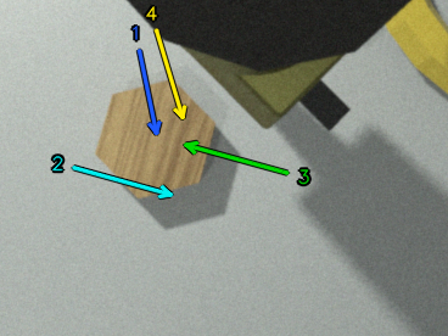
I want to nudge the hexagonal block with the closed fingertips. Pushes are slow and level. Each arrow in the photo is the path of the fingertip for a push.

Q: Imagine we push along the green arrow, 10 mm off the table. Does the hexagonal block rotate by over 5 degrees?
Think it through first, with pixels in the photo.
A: The push goes from (286, 172) to (186, 145).
In the photo, it goes mostly left.
The center of mass is at (157, 139).
The push's line passes through the center of mass.
Pushing left, through the center of mass, slides it with almost no turn.
Answer: No
